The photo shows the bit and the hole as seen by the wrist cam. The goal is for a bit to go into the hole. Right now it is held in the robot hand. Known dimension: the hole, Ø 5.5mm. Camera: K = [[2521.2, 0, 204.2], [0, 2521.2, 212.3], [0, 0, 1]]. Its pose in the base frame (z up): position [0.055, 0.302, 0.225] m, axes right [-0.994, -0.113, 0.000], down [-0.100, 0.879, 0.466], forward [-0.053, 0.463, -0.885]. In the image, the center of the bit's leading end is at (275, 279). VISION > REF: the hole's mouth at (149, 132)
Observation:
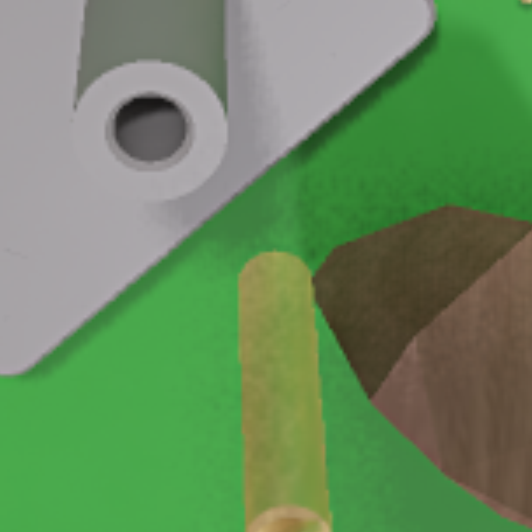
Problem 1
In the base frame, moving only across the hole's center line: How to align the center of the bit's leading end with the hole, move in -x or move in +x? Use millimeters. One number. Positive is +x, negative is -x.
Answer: +9.1

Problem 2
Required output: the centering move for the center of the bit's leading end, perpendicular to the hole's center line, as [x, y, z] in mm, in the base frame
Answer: [9.1, -1.8, 0.0]

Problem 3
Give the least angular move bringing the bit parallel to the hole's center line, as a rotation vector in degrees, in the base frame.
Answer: [0, 0, 0]

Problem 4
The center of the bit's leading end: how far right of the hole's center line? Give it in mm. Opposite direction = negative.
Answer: +8.8

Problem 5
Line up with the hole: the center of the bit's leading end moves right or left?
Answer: Left

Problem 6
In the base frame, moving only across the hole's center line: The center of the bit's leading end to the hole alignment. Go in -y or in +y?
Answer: -y

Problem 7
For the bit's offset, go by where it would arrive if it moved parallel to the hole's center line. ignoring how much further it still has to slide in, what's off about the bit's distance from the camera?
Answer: it's too far
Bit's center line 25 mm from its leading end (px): (285, 486)
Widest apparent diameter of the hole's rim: 74 px
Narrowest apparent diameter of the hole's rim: 66 px
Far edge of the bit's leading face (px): (274, 304)
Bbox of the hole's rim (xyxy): [113, 98, 186, 165]
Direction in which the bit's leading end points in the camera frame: [0.00, -0.47, 0.88]
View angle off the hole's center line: 26°
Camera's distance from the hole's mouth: 18.5 cm
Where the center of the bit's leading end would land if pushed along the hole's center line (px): (269, 167)
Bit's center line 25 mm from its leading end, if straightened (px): (285, 486)
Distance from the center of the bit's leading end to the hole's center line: 9.3 mm
